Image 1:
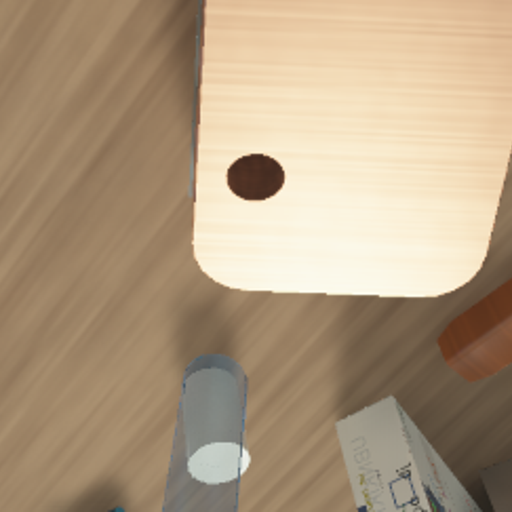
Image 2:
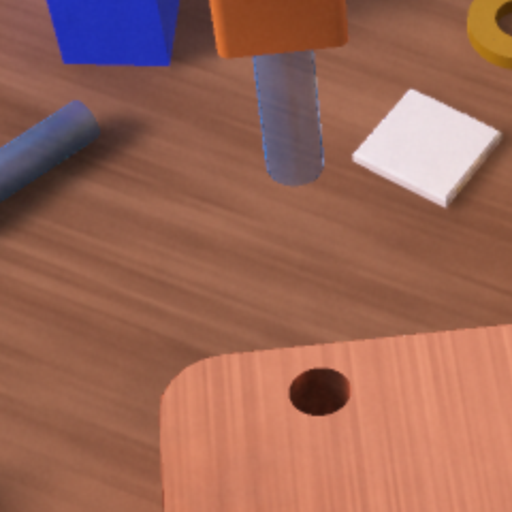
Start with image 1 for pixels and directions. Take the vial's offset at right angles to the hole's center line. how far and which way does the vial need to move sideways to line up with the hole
7.5 mm right

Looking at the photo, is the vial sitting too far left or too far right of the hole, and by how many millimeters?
Too far left, 7.5 mm

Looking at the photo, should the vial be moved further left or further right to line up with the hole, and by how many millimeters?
Further right, 7.5 mm

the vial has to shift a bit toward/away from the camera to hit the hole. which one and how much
away, 0.9 mm

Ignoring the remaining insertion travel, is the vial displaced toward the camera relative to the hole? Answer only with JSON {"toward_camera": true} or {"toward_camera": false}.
{"toward_camera": true}

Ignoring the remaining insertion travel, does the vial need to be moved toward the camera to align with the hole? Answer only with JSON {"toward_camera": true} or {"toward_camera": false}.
{"toward_camera": false}

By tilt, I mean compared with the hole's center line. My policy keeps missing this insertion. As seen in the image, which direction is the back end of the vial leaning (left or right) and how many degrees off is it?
Left, 6 degrees
